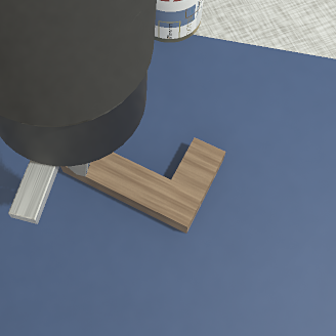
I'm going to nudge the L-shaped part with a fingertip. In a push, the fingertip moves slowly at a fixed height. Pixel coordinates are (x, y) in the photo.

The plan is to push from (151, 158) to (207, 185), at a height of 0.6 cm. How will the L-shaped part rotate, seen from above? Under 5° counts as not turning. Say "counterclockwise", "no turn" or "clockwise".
clockwise
